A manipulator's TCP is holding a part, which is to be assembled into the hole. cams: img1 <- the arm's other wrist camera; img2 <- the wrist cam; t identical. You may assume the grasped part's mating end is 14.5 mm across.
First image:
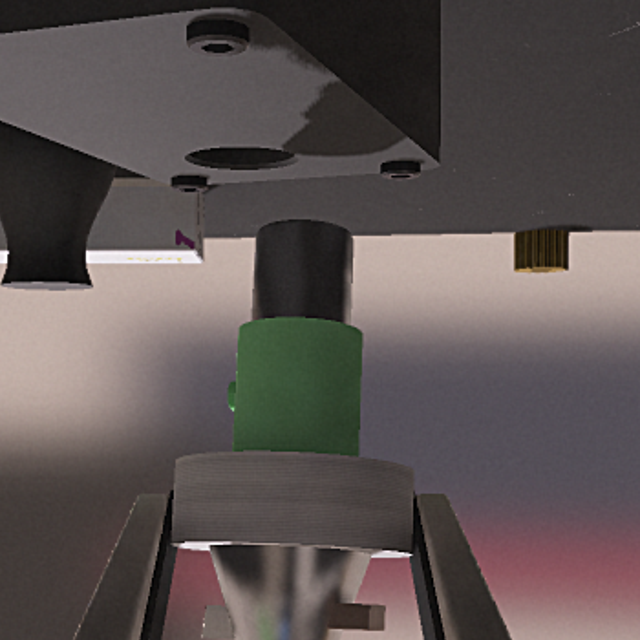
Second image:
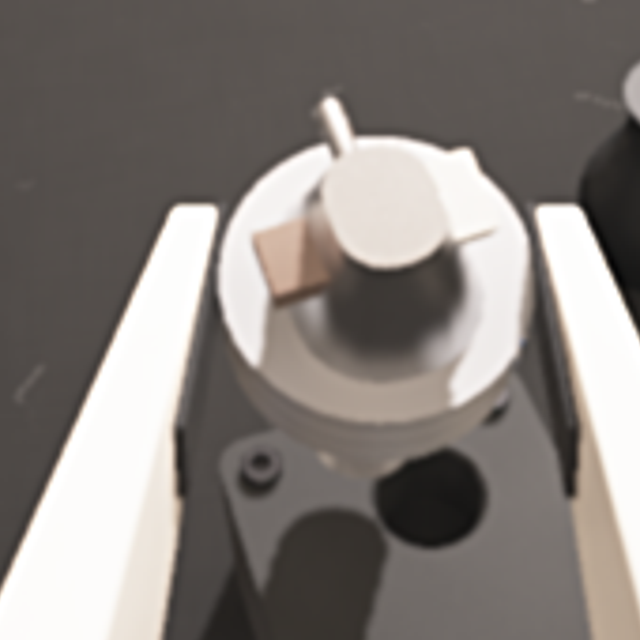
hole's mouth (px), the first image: (242, 159)
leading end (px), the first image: (304, 234)
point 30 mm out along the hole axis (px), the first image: (242, 368)
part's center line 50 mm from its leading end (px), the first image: (290, 576)
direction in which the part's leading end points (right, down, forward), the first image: [0.04, -0.99, 0.16]
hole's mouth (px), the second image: (429, 495)
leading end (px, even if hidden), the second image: (362, 427)
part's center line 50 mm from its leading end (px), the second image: (379, 257)
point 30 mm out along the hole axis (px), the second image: (435, 374)
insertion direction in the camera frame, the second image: [0.00, 0.68, 0.73]
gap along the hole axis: 10 mm
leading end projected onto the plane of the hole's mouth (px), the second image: (363, 467)
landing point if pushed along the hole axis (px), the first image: (304, 165)
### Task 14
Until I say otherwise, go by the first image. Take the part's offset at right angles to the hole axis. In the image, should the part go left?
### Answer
Yes
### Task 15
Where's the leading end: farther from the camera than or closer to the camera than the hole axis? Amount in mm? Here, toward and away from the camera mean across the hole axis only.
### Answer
farther, 4 mm
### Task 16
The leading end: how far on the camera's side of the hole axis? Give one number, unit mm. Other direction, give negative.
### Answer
-4
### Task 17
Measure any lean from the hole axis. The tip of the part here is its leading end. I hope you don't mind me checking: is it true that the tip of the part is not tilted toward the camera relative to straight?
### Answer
Yes
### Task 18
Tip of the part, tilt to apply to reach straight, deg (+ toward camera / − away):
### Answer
10°
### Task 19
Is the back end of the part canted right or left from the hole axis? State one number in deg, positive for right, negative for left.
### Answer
-3
